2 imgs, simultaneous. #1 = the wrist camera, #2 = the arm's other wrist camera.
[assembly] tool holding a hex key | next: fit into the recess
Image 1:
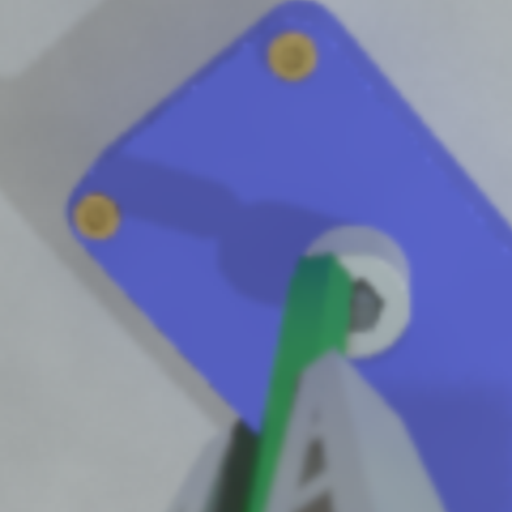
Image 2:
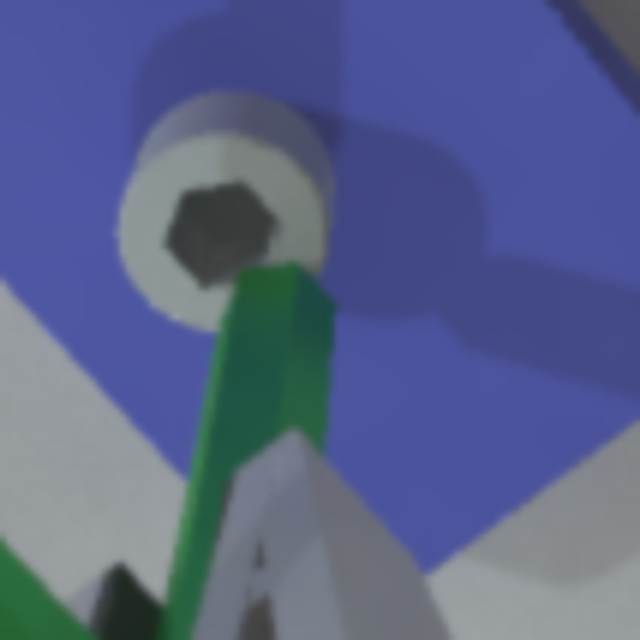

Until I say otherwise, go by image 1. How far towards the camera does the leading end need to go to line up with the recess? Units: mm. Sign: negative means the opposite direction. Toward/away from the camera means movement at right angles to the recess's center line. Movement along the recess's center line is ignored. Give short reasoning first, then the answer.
Image 1: leading end at (320, 279), recess at (352, 306)
Image 2: leading end at (278, 310), recess at (223, 235)
Let g be the gap along the axis, d the offset away from image 1's camera, and s the offset to the right in image 1
s ≈ -4.8 mm
In image 1 it looks -3.4 mm out along the axis: 0.39 g + 0.92 d + 0.03 s = -3.4
In image 2 it looks 4.6 mm out along the axis: 0.35 g - 0.93 d + 0.09 s = 4.6
Solving: g = 2.3 mm, d = -4.5 mm
Answer: -4.5
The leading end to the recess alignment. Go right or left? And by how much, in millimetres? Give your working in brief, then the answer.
Leading end at (320, 279), recess at (352, 306)
Gap along the axis ≈ 2.4 mm
Pushed straight in, it lands at (321, 272)
Its miss has a component of 34.5 px left
Scale that way ≈ 7.23 px/mm
Offset = 34.5 / 7.23 = 4.8 mm
Answer: 4.8 mm right
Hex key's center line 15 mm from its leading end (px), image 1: (314, 322)
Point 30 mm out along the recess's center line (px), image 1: (345, 403)
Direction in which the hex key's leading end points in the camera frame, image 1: [0.00, -0.24, 0.97]
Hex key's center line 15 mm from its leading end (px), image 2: (267, 390)
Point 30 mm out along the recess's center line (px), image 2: (188, 396)
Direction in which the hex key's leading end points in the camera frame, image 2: [0.00, -0.24, 0.97]
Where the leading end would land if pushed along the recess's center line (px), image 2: (280, 298)
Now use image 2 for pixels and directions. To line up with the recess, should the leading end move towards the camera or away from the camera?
Towards
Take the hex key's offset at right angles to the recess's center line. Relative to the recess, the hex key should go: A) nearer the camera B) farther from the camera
A
